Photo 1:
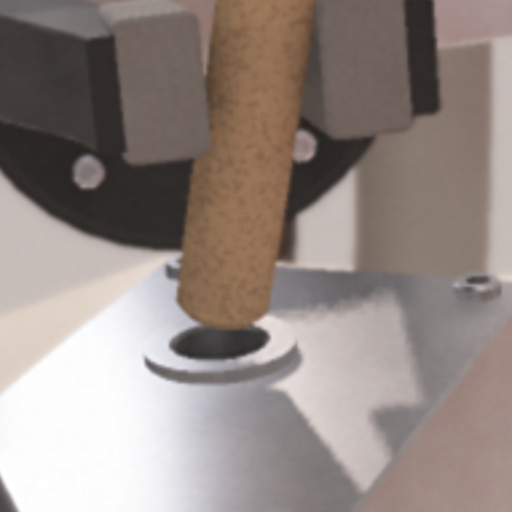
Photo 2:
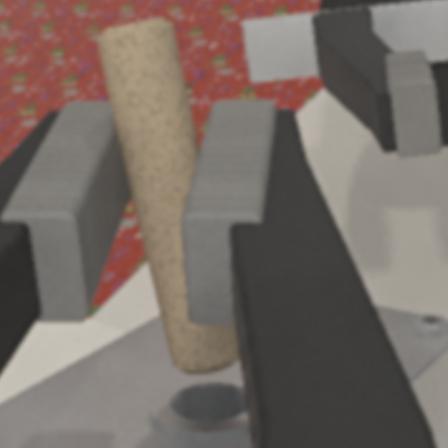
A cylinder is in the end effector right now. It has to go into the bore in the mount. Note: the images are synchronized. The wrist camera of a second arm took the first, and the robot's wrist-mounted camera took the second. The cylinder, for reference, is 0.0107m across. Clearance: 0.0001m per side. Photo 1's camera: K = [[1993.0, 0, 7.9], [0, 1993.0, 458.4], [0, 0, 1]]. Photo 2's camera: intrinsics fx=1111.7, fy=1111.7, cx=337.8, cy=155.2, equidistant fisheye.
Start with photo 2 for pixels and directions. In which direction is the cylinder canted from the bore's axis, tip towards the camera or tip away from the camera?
towards

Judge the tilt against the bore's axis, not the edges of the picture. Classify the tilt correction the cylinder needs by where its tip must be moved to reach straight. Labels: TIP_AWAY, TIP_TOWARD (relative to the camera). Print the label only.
TIP_AWAY

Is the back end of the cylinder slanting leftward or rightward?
It slants leftward.

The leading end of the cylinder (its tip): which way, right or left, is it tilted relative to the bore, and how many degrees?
Right, 10°

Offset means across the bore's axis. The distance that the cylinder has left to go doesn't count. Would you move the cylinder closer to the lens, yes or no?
Yes

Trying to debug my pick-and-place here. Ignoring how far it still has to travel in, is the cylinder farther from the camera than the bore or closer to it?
Farther
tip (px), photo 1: (220, 314)
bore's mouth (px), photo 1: (219, 341)
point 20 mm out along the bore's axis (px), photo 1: (206, 178)
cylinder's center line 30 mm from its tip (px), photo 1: (257, 65)
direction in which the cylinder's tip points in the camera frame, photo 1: [-0.08, 0.86, 0.51]
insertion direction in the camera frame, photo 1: [0.12, 0.90, 0.42]
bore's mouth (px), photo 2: (211, 401)
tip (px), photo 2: (210, 364)
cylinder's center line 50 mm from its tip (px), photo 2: (133, 24)
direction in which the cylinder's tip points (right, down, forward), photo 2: [0.19, 0.97, 0.16]
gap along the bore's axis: 5 mm
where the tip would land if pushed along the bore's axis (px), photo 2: (212, 391)
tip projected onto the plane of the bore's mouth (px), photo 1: (223, 350)

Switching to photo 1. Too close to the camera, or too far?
Too close.
